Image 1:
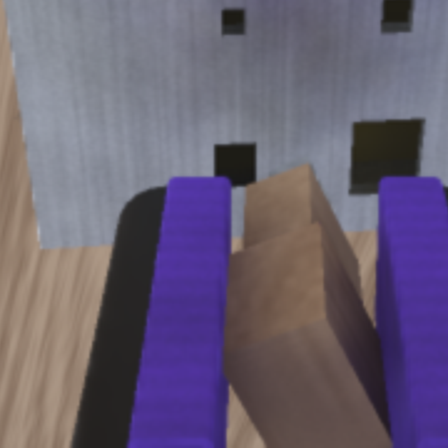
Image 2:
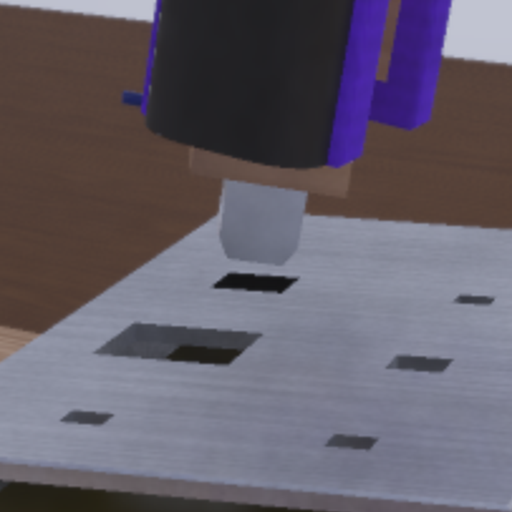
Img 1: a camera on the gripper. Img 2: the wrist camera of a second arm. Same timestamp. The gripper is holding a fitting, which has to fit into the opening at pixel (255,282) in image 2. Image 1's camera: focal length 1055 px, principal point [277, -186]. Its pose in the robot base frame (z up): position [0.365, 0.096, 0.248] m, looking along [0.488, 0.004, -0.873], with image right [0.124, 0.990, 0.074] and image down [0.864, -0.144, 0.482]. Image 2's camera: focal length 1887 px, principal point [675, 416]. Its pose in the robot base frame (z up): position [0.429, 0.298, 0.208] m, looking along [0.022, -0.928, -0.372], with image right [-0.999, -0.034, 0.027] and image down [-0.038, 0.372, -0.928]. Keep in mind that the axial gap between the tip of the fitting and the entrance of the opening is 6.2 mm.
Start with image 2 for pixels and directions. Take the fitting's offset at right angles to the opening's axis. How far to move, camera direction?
10 mm away from the camera.
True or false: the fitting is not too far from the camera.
True
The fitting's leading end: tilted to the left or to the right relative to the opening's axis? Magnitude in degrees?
left, 12°
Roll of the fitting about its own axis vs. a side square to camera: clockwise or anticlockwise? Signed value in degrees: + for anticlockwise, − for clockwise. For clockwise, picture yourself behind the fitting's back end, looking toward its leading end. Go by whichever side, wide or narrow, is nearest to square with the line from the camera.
5
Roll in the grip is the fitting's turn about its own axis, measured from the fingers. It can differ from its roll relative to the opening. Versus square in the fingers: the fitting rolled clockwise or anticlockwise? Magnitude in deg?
anticlockwise, 24°
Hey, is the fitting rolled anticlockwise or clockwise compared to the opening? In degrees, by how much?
anticlockwise, 24°
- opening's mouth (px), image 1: [235, 165]
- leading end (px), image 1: [301, 177]
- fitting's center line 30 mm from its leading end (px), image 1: [306, 344]
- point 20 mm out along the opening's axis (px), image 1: [241, 283]
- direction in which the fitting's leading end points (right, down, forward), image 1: [0.00, -0.31, 0.95]
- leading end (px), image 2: [253, 256]
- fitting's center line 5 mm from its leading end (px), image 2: [260, 215]
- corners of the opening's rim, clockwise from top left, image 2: [209, 287], [229, 272], [300, 277], [282, 293]
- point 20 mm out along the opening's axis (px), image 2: [245, 119]
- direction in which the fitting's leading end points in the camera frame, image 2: [-0.22, 0.92, 0.32]
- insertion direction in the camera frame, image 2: [-0.03, 0.93, 0.37]
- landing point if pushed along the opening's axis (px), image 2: [256, 308]
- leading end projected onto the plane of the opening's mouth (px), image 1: [297, 144]
